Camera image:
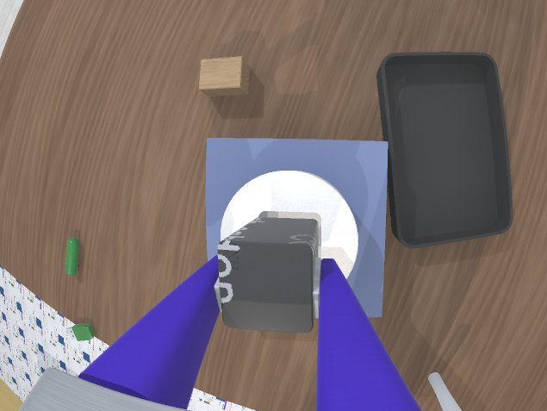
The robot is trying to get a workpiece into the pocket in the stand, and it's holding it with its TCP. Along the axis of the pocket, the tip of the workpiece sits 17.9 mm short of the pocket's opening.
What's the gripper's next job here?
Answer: It's lined up and straight, so push it straight in.
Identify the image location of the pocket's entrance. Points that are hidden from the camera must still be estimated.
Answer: (289, 243)
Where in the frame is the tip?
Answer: (286, 249)
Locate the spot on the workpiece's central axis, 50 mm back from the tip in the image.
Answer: (266, 285)
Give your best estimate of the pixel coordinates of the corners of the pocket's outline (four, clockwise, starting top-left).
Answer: (258, 210), (321, 212), (321, 274), (259, 271)
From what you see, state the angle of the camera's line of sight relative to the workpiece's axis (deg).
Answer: 15.7 degrees
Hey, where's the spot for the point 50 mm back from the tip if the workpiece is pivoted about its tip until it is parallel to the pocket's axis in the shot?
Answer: (266, 285)
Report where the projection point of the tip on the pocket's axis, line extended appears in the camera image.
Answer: (285, 251)
